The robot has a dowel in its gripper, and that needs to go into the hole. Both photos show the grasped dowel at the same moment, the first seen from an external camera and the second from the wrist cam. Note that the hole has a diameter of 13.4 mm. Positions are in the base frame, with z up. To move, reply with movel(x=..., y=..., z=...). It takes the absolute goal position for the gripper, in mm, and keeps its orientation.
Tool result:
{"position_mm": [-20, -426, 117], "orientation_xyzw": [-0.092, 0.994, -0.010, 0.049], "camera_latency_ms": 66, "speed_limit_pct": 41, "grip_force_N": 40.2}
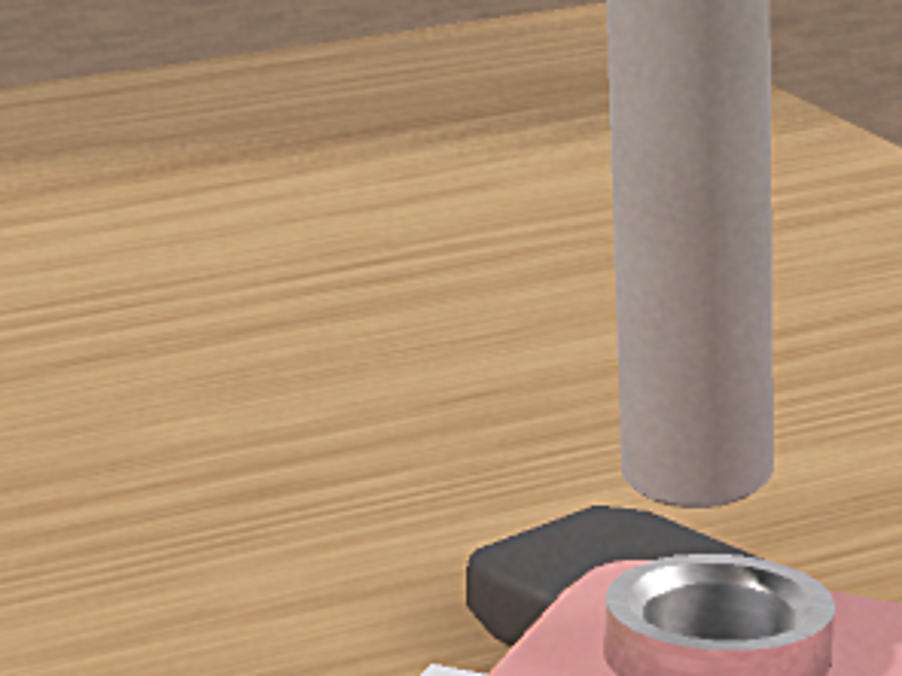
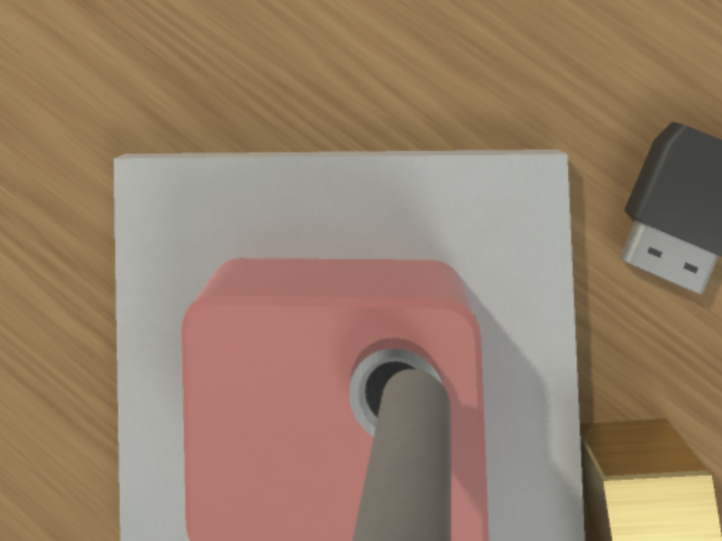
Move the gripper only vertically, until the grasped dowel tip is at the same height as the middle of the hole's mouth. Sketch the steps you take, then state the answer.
Now at [-20, -426, 117]
Move by [0, 0, -10]
x: -20 + 0 = -20
y: -426 + 0 = -426
z: 117 - 10 = 107
Answer: movel(x=-20, y=-426, z=107)

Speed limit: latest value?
41%

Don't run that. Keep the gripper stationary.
movel(x=-20, y=-426, z=117)
